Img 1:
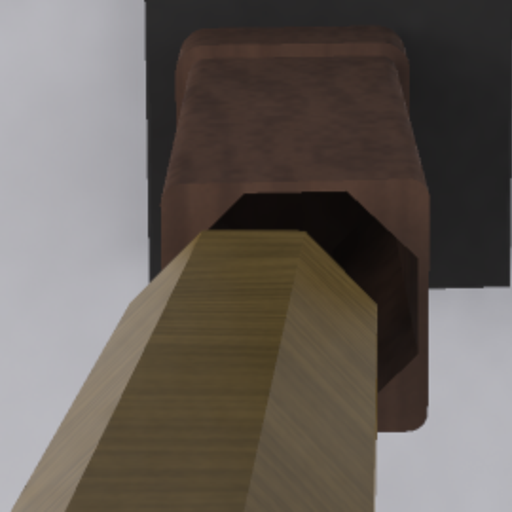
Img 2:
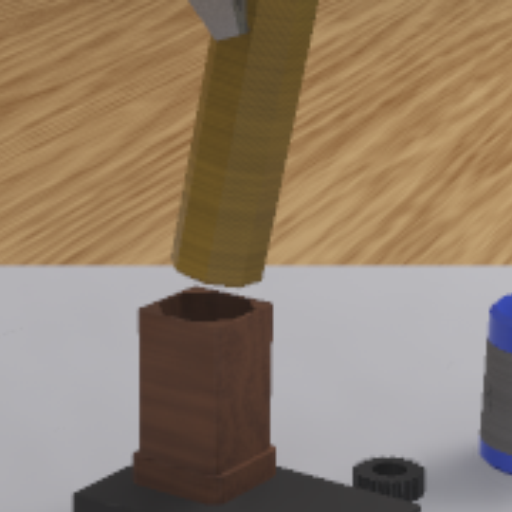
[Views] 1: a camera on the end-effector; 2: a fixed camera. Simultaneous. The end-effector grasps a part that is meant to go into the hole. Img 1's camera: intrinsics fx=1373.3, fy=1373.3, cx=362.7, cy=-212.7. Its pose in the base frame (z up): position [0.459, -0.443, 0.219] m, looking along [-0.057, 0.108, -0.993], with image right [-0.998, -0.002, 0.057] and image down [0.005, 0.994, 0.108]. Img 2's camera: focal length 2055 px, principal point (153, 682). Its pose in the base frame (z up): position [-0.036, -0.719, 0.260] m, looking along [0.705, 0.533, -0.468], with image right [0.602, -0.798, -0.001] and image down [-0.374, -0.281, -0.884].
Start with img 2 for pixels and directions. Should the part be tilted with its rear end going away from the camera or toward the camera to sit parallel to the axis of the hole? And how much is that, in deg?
2 deg away

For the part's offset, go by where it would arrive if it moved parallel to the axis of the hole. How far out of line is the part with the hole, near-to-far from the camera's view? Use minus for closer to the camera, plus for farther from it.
+3.8 mm

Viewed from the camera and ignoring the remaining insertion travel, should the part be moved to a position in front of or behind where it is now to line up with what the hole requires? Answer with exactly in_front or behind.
in_front
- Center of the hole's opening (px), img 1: (296, 309)
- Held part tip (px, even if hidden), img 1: (253, 354)
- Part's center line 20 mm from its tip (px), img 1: (232, 432)
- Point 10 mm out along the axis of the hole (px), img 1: (297, 354)
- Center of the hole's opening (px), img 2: (206, 306)
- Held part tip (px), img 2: (215, 271)
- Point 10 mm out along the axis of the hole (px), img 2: (206, 274)
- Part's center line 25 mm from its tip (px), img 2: (230, 191)
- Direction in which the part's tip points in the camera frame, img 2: [-0.17, 0.85, 0.49]
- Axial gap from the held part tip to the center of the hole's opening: 9.8 mm
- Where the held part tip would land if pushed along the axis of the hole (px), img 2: (215, 302)
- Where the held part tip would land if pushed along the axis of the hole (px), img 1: (255, 310)
